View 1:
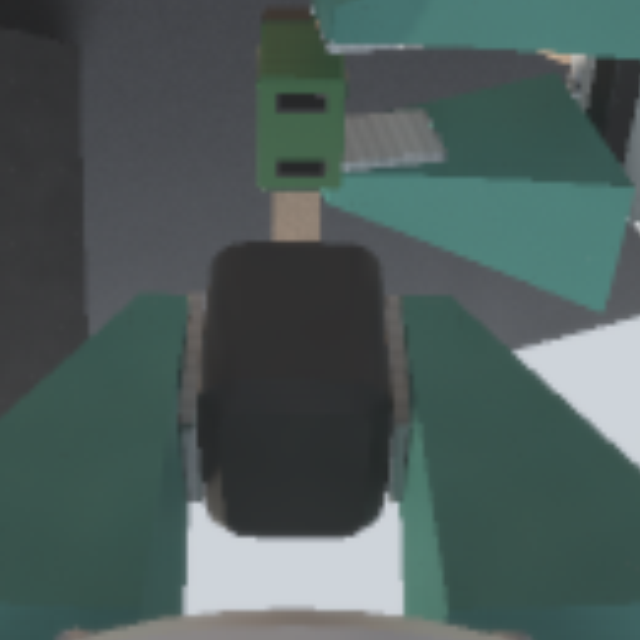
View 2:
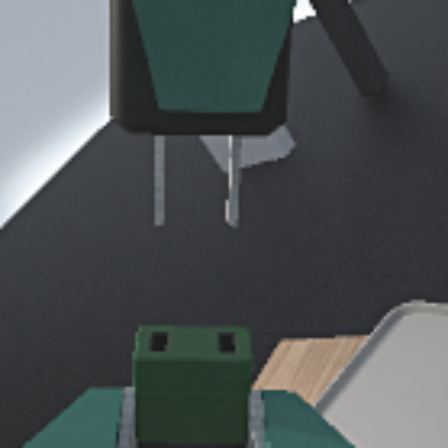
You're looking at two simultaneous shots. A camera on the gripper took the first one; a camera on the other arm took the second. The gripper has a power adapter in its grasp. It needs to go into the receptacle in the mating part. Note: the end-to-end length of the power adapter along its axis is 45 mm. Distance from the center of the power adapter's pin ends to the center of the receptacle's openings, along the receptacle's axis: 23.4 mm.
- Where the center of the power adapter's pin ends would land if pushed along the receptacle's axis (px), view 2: (193, 340)
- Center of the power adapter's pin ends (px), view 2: (195, 221)
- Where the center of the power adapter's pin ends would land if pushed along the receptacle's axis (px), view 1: (297, 136)
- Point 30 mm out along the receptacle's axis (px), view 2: (196, 186)
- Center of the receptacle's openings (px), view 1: (301, 136)
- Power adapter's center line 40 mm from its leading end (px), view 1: (294, 444)
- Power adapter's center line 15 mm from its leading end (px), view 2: (197, 138)
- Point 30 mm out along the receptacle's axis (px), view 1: (300, 259)
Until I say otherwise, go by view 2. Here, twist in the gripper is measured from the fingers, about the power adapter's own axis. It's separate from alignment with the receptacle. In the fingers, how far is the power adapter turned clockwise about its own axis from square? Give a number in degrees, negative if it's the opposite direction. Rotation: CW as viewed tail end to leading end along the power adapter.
0
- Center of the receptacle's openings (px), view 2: (193, 341)
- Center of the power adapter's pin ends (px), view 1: (296, 229)
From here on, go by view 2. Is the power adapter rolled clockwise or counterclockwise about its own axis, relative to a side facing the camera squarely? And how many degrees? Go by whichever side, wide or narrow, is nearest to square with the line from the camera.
0 deg
